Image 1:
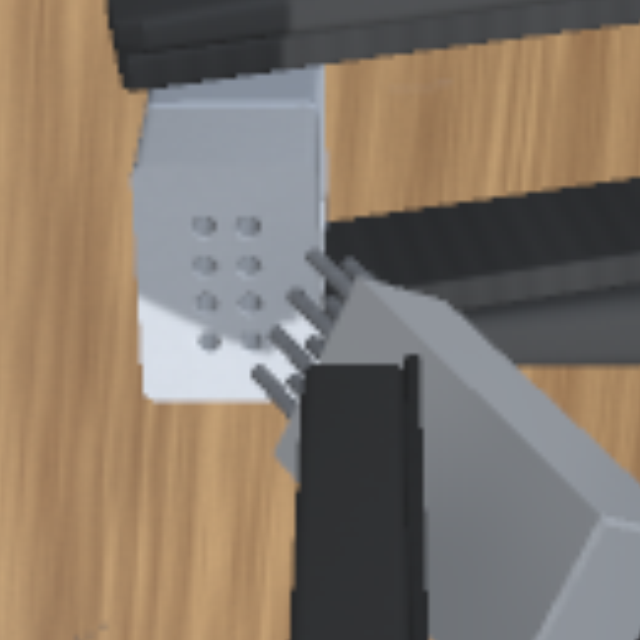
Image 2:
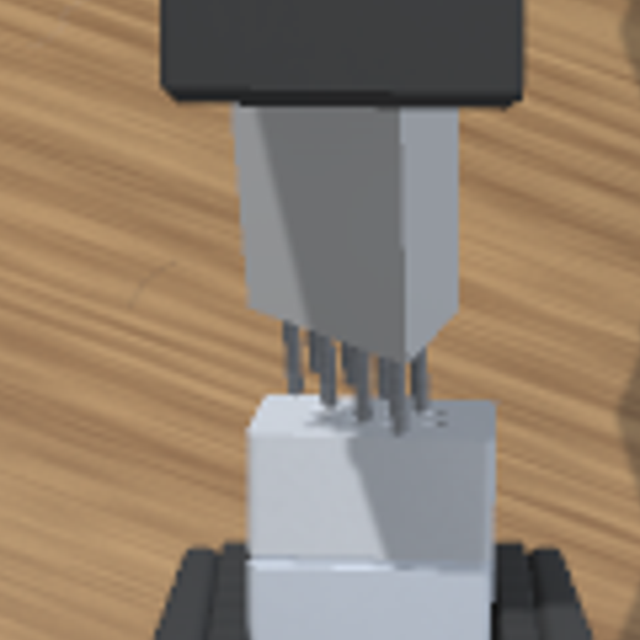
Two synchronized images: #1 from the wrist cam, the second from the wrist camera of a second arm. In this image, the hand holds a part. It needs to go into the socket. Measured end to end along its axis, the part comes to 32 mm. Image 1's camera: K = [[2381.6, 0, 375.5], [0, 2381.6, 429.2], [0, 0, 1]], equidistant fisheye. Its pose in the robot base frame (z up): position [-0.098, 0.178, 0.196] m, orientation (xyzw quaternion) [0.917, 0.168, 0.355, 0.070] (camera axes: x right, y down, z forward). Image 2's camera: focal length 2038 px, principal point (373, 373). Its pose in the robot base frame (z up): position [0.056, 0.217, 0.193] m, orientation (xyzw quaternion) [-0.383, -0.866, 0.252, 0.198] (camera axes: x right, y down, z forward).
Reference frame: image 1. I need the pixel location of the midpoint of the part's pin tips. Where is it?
(303, 318)

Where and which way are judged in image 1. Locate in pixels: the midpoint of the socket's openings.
(227, 286)

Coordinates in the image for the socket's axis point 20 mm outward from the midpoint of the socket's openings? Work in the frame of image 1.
(206, 475)

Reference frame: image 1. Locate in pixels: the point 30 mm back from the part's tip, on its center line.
(571, 599)

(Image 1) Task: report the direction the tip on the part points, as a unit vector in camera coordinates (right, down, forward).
[-0.45, -0.48, 0.75]

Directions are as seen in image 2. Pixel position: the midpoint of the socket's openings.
(376, 417)

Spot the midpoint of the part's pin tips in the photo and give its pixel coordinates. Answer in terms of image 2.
(357, 399)

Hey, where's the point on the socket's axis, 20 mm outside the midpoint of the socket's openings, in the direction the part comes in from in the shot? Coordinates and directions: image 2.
(380, 108)

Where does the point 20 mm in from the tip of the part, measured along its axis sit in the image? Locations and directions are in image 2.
(345, 129)

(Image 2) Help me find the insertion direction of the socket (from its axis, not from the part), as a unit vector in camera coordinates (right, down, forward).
[-0.01, 0.97, 0.23]

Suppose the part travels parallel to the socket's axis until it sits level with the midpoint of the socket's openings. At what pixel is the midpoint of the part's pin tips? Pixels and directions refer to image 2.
(357, 434)

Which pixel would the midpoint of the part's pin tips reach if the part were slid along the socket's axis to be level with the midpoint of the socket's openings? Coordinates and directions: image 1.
(304, 299)

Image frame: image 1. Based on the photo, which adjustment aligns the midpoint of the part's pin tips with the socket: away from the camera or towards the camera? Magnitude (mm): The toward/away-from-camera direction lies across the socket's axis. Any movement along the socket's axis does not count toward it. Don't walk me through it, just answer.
Towards, 0.5 mm

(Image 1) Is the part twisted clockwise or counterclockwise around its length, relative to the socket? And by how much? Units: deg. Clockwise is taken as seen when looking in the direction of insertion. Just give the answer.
Clockwise, 28°

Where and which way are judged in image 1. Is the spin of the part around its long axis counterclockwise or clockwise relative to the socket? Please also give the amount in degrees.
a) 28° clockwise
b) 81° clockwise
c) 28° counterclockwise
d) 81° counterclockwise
a

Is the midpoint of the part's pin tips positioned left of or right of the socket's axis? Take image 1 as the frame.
Right

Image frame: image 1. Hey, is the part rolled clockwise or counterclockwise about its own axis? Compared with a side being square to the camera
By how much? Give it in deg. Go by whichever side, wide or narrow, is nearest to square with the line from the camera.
Counterclockwise, 26°

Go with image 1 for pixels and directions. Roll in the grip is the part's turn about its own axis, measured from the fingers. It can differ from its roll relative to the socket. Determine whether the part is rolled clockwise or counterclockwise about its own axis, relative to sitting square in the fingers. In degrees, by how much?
Clockwise, 28°
